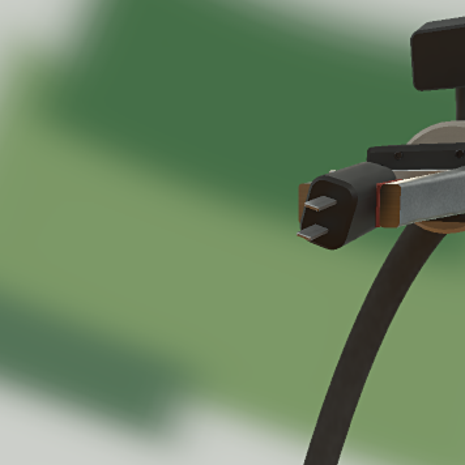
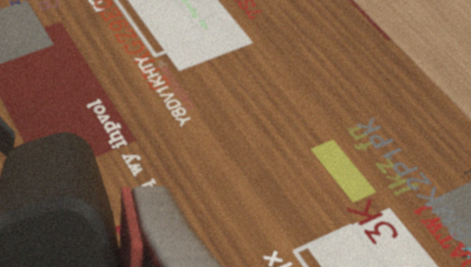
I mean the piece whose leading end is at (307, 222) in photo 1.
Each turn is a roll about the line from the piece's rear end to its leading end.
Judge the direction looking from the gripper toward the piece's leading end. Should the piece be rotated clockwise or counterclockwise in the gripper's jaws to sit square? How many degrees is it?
17.6 degrees clockwise
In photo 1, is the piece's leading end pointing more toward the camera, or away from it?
toward
